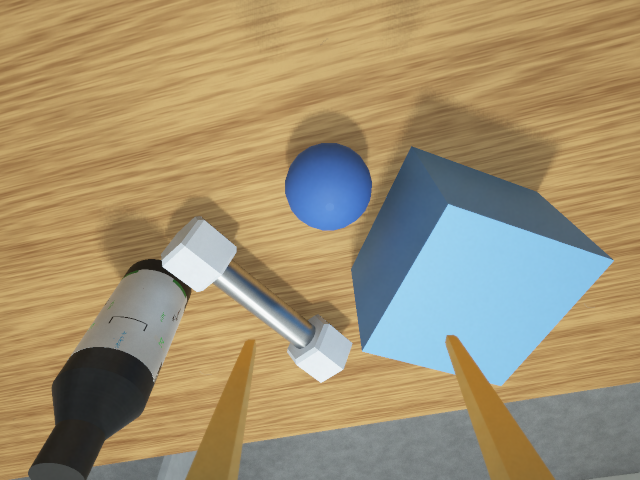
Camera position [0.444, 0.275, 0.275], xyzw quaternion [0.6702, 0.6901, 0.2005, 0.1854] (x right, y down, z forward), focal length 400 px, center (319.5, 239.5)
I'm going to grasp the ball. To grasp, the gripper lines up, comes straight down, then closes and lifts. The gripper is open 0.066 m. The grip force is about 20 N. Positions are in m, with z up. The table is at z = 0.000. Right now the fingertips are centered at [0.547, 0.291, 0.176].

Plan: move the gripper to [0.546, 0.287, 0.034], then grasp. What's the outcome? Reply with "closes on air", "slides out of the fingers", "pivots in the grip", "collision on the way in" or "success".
success
